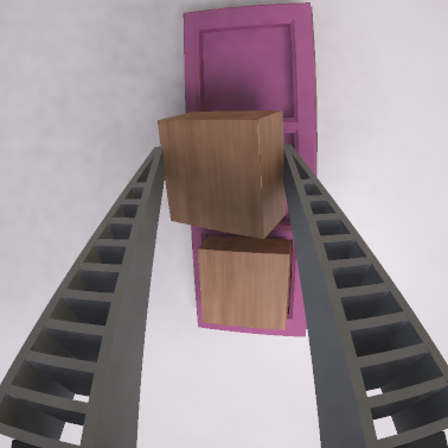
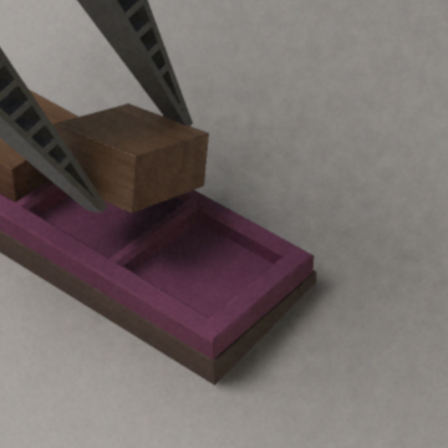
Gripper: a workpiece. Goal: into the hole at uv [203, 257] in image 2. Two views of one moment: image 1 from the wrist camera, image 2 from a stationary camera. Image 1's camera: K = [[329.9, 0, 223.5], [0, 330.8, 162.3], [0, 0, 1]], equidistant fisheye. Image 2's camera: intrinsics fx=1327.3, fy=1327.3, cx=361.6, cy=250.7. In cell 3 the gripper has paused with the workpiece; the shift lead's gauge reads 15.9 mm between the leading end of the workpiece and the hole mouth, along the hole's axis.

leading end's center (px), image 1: (237, 161)
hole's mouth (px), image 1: (244, 70)
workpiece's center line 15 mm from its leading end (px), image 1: (219, 171)
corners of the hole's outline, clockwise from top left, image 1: (197, 29), (290, 22), (293, 117), (199, 119)
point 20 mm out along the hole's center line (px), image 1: (235, 64)
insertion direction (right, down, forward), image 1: [0.24, -0.14, 0.96]
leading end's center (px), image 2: (128, 182)
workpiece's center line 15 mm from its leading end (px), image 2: (130, 147)
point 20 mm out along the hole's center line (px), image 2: (203, 219)
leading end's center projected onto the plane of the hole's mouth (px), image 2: (130, 212)
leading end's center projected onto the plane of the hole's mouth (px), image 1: (244, 156)

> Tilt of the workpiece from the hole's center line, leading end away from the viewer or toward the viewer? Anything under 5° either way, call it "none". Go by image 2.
toward

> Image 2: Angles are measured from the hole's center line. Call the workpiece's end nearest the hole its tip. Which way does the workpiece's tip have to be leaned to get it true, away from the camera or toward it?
Away

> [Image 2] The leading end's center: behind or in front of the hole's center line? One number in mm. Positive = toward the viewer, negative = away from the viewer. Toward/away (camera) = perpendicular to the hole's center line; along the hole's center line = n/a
-28.2

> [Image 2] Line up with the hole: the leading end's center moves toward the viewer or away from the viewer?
toward

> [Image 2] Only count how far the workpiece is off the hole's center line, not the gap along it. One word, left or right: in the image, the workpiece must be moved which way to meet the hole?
right

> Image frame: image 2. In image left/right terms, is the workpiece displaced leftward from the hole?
Yes
